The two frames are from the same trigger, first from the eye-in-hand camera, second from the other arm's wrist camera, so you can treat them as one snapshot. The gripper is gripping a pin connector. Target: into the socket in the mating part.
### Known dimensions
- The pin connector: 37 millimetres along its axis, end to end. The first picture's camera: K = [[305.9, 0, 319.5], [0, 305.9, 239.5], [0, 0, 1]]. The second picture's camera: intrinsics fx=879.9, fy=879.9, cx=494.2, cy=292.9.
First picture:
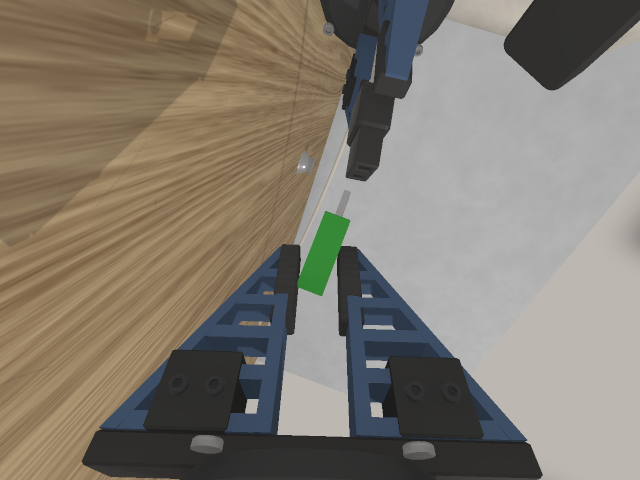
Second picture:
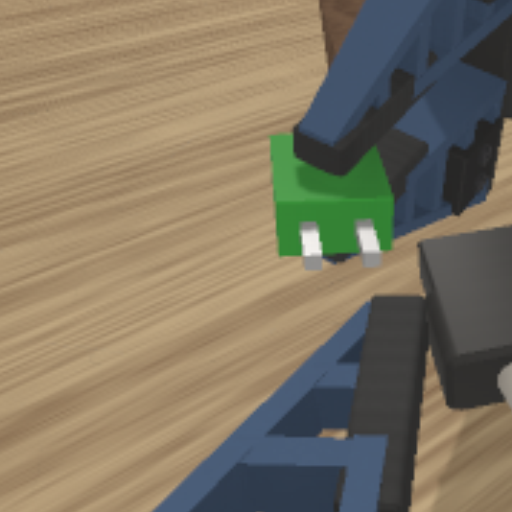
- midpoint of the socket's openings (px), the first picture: (360, 173)
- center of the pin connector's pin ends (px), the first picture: (346, 195)
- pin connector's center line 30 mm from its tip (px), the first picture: (316, 273)
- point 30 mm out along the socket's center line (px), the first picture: (344, 270)
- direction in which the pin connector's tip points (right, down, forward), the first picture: [0.36, -0.92, 0.13]
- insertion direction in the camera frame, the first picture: [0.17, -0.98, 0.10]
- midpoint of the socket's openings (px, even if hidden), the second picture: (471, 249)
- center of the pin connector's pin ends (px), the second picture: (342, 261)
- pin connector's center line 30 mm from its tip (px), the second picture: (324, 173)
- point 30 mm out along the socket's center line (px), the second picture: (426, 132)
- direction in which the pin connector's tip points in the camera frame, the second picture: [0.24, 0.52, -0.82]
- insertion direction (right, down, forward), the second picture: [0.26, 0.67, -0.69]
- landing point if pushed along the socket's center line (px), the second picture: (345, 274)
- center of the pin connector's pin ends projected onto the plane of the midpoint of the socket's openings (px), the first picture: (347, 187)
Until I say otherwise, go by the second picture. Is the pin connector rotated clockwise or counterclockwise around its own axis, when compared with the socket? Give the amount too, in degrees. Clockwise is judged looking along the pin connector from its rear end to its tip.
counterclockwise, 6.7°
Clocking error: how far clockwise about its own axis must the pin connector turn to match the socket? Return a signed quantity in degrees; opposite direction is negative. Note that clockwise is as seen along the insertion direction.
6.7
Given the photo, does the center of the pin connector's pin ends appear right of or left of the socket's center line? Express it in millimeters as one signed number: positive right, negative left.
-17.5
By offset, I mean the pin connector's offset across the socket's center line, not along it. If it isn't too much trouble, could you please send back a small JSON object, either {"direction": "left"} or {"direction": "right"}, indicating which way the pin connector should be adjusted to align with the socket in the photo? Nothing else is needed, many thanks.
{"direction": "right"}
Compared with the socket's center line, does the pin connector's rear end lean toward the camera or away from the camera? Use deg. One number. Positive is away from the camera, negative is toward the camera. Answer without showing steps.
11.5
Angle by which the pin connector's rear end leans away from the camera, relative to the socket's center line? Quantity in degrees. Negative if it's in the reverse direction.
11.5
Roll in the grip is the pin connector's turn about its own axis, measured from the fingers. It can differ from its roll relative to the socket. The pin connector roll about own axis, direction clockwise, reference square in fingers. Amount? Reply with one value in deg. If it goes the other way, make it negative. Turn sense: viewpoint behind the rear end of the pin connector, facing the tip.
-0.8
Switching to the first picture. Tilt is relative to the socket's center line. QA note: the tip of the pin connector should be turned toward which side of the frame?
Left
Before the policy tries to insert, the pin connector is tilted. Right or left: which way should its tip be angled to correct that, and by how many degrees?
Left, 11.2 degrees
